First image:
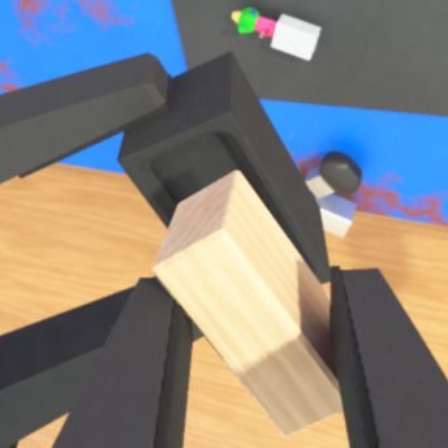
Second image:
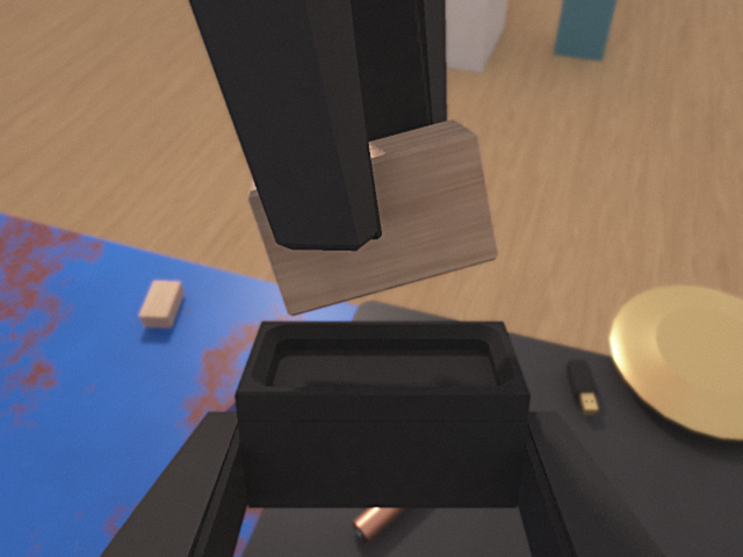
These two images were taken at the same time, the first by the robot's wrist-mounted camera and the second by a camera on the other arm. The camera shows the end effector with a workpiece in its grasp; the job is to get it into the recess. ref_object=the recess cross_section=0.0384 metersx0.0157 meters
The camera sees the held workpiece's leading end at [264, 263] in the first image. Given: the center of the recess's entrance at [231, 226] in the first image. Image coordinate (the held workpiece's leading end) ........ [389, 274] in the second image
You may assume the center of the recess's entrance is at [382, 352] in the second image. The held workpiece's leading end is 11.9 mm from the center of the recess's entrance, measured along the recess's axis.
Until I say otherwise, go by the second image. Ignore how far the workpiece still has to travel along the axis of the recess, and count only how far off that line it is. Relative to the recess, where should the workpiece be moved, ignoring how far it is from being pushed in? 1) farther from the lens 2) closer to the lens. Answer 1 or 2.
2
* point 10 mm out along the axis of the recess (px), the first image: [231, 262]
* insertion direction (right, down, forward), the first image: [-0.02, -0.54, 0.84]
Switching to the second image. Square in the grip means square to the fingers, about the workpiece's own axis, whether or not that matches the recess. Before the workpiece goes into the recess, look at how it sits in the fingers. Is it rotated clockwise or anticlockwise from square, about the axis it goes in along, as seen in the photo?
It's rotated anticlockwise from square.
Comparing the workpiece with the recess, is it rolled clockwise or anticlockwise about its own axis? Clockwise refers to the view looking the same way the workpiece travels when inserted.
anticlockwise
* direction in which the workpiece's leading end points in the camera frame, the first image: [0.08, -0.35, 0.93]
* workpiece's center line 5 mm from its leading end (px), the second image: [382, 248]
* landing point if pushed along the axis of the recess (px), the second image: [389, 334]
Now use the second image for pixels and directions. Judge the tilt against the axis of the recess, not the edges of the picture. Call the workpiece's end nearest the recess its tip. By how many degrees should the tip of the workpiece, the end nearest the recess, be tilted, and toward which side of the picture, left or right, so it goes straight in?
13° to the left
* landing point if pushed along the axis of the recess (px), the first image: [262, 219]
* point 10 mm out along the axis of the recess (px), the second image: [382, 300]
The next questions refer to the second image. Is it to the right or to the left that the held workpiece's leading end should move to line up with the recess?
left
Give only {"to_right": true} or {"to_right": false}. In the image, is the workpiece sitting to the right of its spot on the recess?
{"to_right": true}
